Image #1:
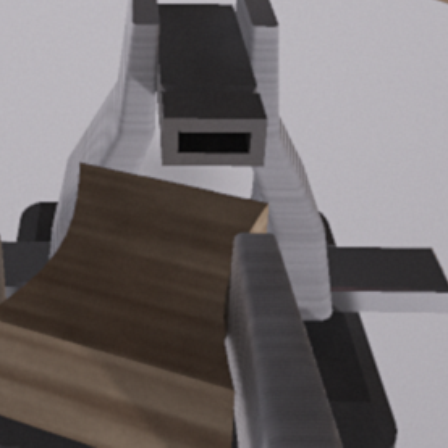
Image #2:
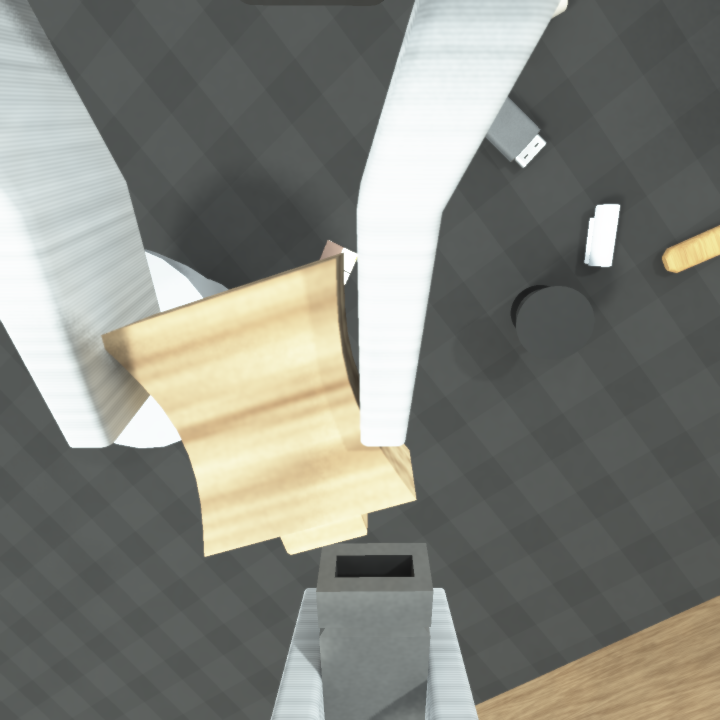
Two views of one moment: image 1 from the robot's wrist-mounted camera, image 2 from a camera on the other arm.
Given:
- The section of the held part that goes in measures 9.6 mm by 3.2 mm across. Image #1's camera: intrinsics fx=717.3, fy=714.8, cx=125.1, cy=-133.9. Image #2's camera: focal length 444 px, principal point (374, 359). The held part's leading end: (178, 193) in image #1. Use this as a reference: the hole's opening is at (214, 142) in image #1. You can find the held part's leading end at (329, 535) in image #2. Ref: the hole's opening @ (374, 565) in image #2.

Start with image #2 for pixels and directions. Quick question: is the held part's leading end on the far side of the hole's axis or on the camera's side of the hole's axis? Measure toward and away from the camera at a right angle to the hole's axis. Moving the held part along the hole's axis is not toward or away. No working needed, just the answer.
camera's side
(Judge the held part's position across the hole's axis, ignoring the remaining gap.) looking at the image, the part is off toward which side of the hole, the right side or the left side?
the left side
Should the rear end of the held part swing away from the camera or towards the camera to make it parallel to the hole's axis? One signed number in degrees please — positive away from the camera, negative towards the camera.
-7
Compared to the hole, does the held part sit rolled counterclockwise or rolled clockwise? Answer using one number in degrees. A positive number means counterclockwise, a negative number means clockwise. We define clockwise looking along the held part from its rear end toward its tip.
0
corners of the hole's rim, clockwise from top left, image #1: (178, 131), (251, 132), (249, 153), (177, 153)
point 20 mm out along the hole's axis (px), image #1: (236, 263)
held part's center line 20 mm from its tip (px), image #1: (133, 313)
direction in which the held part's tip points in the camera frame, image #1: [0.30, -0.18, 0.94]
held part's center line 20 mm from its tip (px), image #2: (266, 382)
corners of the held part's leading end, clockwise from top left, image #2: (295, 537), (367, 518), (366, 534), (290, 554)
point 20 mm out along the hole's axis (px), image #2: (374, 430)
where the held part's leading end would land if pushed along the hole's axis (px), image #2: (331, 580)
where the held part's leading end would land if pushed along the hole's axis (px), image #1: (174, 156)
